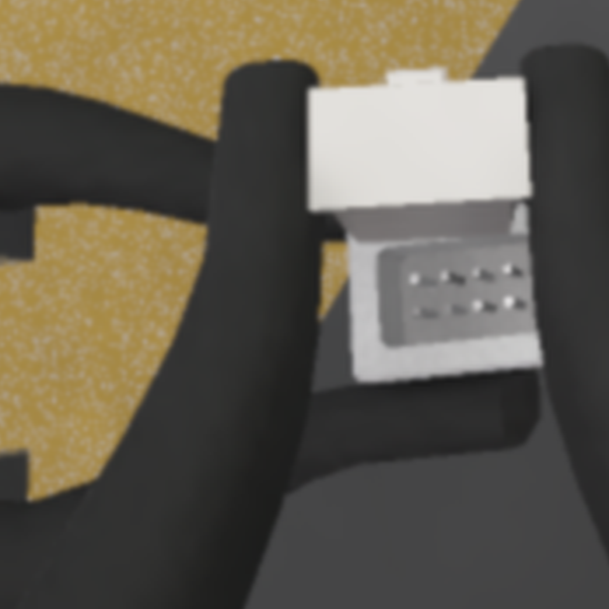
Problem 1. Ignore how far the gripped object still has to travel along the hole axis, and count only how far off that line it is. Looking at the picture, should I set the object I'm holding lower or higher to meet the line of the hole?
lower
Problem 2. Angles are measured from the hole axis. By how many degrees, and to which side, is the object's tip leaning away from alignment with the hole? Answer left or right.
9 degrees, left
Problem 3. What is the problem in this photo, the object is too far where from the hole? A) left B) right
A
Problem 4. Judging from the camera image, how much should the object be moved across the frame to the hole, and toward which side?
2 mm toward the right
